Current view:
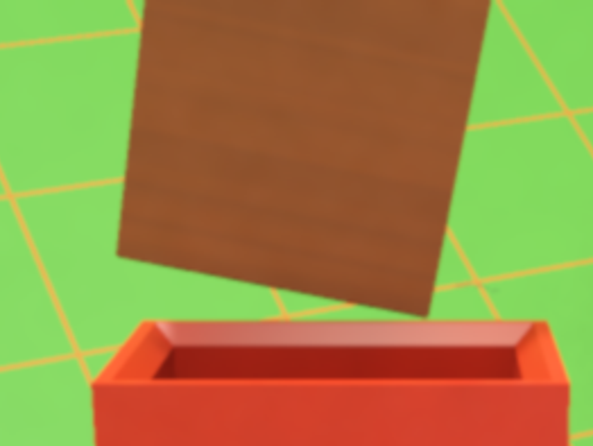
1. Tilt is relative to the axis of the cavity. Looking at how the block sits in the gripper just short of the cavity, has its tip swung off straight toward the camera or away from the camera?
Its tip has swung 9.9° away from the camera.
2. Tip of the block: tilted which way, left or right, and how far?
10.2° to the left
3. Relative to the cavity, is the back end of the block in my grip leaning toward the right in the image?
Yes
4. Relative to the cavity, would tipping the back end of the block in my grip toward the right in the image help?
No
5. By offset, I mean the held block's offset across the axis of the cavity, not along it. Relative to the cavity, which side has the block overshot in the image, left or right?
Left
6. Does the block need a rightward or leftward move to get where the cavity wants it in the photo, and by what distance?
Rightward, 4.4 mm
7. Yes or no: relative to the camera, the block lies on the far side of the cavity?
Yes
